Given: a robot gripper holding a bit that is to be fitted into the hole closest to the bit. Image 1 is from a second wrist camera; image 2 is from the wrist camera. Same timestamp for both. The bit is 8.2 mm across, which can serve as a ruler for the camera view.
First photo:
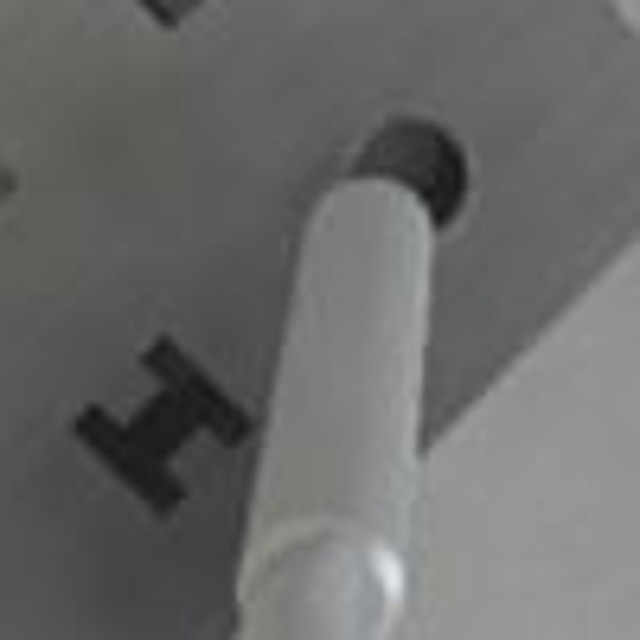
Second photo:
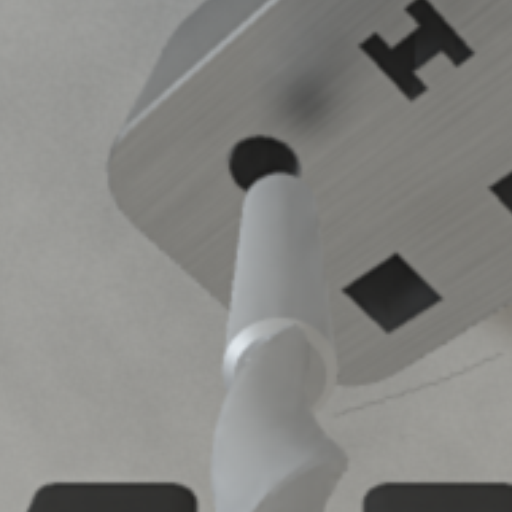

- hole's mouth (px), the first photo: (410, 181)
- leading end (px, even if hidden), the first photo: (370, 231)
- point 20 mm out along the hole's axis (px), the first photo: (434, 212)
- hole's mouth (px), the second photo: (263, 169)
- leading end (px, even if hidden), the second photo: (280, 207)
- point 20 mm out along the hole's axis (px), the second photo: (237, 263)
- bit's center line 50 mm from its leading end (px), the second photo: (280, 411)
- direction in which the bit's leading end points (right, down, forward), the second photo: [0.00, -0.27, 0.96]
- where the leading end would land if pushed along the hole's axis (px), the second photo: (291, 156)
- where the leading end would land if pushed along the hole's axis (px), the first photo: (360, 211)

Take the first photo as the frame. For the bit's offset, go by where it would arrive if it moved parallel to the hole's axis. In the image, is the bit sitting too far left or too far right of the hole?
Left

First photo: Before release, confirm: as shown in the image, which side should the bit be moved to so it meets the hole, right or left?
Right

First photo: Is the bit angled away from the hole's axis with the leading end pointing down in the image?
no

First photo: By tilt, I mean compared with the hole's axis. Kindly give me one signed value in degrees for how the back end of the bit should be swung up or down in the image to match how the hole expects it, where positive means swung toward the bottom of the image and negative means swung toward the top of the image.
-17°

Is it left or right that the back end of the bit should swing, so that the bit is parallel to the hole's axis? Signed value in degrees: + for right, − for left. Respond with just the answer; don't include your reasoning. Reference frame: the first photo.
6

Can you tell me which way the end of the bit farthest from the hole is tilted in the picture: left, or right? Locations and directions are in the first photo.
Left
